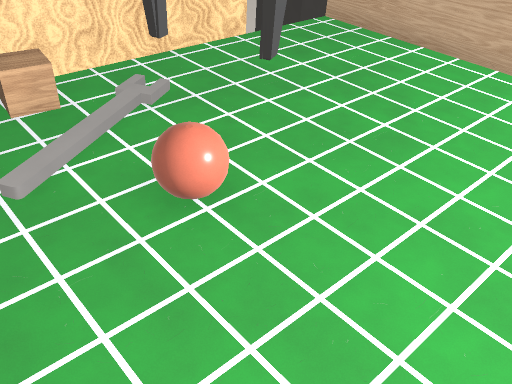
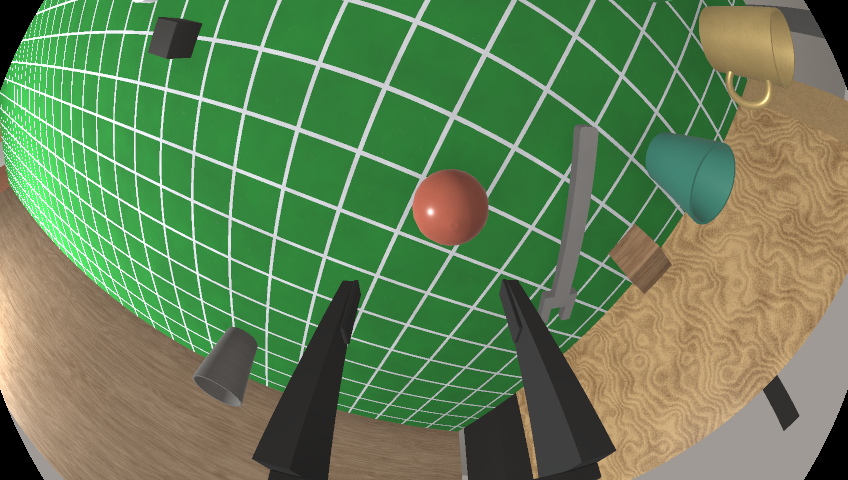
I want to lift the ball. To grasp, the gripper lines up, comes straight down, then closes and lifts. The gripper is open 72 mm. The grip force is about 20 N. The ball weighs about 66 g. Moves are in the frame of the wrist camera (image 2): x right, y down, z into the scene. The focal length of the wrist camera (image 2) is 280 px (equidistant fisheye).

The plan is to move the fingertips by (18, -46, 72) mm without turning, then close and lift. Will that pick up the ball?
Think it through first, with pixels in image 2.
Open fingertips: (405, 211) and (498, 211)
Their height above the table: 37 mm
Way in: clear.
The fingers overlap it by 23 mm from their tips.
Width at the pads: 56 mm
Once gripped, the pads press on it about 10° from head-on.
Weight: about 66 g
Center of mass: (450, 207), 0 mm horizontally from the middle of where it's gripped
The pads can hold that.
Answer: Yes.

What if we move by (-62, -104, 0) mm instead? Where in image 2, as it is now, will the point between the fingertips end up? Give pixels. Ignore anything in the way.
(321, 99)

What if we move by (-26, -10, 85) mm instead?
(395, 257)

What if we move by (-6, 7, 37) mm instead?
(420, 288)

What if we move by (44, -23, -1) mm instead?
(516, 242)

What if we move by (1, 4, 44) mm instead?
(429, 283)

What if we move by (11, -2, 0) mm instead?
(453, 283)

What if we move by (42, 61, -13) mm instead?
(510, 401)

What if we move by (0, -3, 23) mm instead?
(429, 276)
